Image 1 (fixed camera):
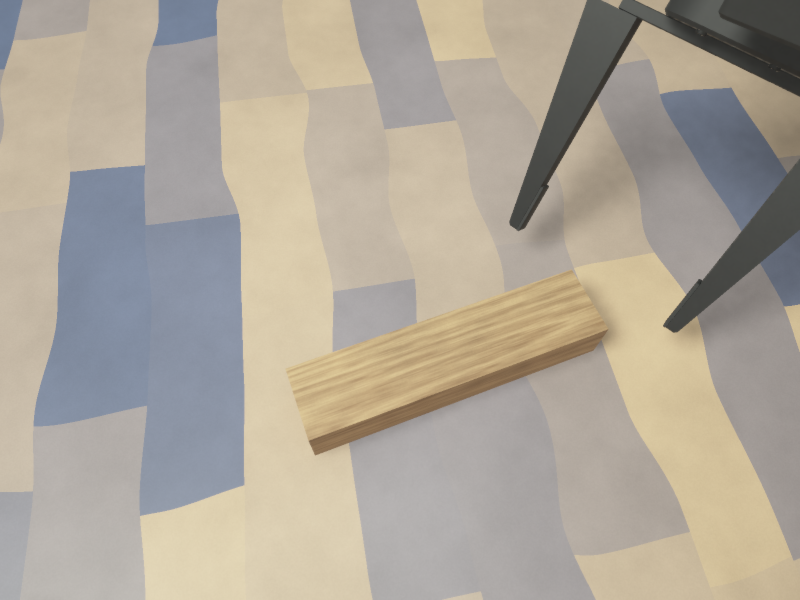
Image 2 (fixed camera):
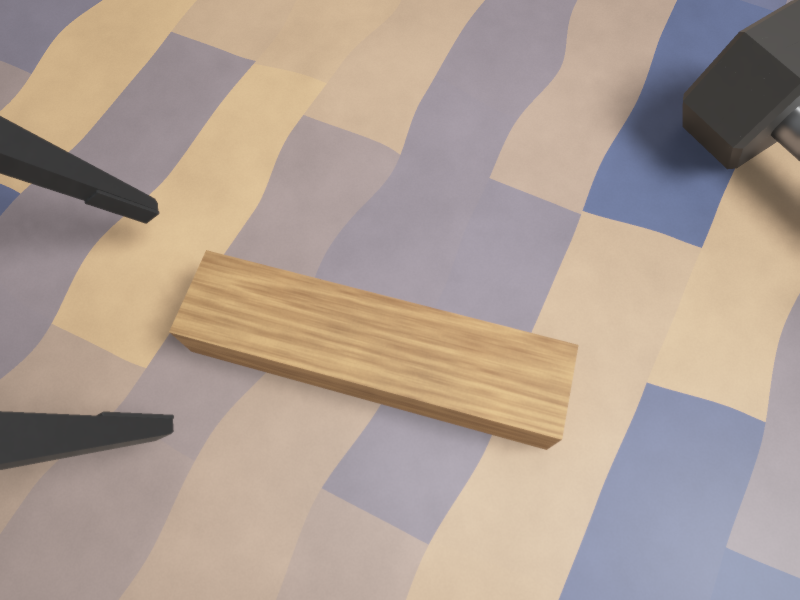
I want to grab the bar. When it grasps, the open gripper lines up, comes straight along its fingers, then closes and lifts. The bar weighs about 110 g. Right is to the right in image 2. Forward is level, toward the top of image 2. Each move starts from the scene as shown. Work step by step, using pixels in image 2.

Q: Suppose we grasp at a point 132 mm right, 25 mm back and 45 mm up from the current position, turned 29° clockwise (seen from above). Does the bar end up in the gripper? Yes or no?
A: Open fingertips: [448, 468] and [513, 217]
Their height above the table: 73 mm
Way in: clear.
Between the pads: nothing. They close 52 mm short of it.
Answer: No

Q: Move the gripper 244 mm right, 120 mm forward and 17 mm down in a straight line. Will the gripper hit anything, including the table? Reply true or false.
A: Path of the gripper's tip: [159, 311] to [667, 109]
Height above the table: 28 mm to 12 mm
After 49 mm, a finger hits the bar at [289, 364].
Answer: true

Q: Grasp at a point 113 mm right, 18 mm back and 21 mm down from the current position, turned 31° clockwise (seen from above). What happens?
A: Open fingertips: [390, 467] and [453, 275]
Their height above the table: 7 mm
Way in: clear.
The fingers overlap it by 29 mm from their tips.
Width at the pads: 41 mm
Once gripped, the pads press on it head-on.
Weight: about 110 g
Center of mass: [373, 348]
The pads can hold that.
Answer: It's held firmly, and lifts cleanly.

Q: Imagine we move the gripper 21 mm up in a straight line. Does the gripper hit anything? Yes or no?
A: Path of the gripper's tip: [159, 311] to [138, 292]
Height above the table: 28 mm to 50 mm
Nothing is in the way.
Answer: No

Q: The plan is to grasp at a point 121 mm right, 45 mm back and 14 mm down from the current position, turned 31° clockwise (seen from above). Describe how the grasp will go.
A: Open fingertips: [409, 536] and [474, 323]
Their height above the table: 14 mm
Way in: clear.
The fingers overlap it by 20 mm from their tips.
Width at the pads: 42 mm
Once gripped, the pads press on it about 5° from head-on.
Weight: about 110 g
Center of mass: [373, 348]
The pads can hold that.
Answer: It's held firmly, and lifts cleanly.

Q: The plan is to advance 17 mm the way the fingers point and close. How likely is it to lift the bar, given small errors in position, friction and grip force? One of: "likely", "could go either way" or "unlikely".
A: Open fingertips: [185, 230] and [202, 419]
Their height above the table: 15 mm
Way in: clear.
The fingers overlap it by 14 mm from their tips.
They meet a corner or a slope.
That's too steep for friction to hold.
Answer: unlikely

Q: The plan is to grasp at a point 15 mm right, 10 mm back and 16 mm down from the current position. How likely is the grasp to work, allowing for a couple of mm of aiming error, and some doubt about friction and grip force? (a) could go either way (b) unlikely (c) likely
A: Open fingertips: [194, 254] and [212, 449]
Their height above the table: 13 mm
Way in: clear.
The fingers overlap it by 17 mm from their tips.
They meet a corner or a slope.
That's too steep for friction to hold.
Answer: b

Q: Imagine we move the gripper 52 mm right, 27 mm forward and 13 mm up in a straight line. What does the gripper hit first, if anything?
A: Path of the gripper's tip: [159, 311] to [279, 239]
Height above the table: 28 mm to 42 mm
Nothing is in the way.
Answer: Nothing
